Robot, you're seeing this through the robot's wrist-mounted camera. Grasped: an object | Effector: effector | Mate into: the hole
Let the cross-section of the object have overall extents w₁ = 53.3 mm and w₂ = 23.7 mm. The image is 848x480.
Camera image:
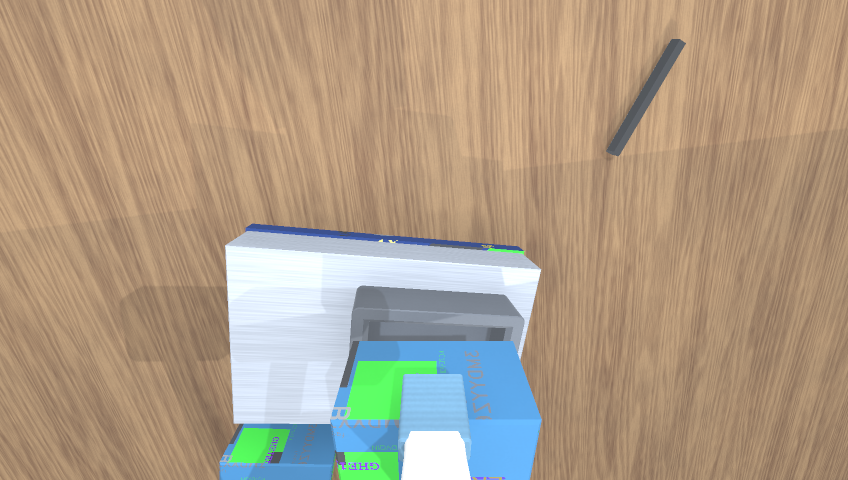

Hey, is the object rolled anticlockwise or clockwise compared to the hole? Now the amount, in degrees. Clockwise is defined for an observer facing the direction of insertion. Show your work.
Across its leading end, its midline runs from [358, 366] to [506, 366]
Matched to the hole, that would run from [358, 359] to [505, 373]
So it's rolled about 7° anticlockwise
=> 7° anticlockwise
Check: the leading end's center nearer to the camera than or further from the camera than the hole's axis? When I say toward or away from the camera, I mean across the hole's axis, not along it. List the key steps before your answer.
Leading end at [432, 366], hole at [436, 355]
Gap along the axis ≈ 13.9 mm
Pushed straight in, it lands at [428, 343]
Its miss has a component of 13.7 px nearer to the camera
Scale that way ≈ 2.18 px/mm
Offset = 13.7 / 2.18 = 6.3 mm
=> Nearer
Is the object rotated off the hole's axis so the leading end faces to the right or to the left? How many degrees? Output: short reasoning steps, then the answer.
Leading end at [432, 366]
10 mm back along its center line: [433, 389]
If it were straight, that would be at [436, 386]
The difference has a component of 3.9 px to the left
At about 3.12 px/mm, that's 3.9 / 3.12 = 1.2 mm
Its back end leans asin(1.2 / 10) = 7° that way, so its leading end points to the right
=> 7° right
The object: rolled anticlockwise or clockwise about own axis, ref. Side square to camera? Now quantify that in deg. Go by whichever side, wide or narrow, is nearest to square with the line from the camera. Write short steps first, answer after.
Across its leading end, its midline runs from [358, 366] to [506, 366]
Square to the camera, that would run from [358, 368] to [506, 364]
So it's rolled about 2° clockwise
=> 2° clockwise
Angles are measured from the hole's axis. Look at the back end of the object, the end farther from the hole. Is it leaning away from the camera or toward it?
Away
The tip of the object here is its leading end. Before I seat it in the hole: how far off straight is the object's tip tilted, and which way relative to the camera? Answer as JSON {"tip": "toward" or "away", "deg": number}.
{"tip": "toward", "deg": 5}
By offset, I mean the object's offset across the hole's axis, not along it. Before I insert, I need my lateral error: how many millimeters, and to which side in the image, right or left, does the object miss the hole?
2.0 mm, left
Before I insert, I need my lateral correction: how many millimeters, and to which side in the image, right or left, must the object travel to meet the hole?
2.0 mm, right
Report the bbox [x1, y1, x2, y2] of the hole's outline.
[364, 324, 507, 383]
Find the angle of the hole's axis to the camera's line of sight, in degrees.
37
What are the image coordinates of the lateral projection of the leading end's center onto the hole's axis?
[441, 379]
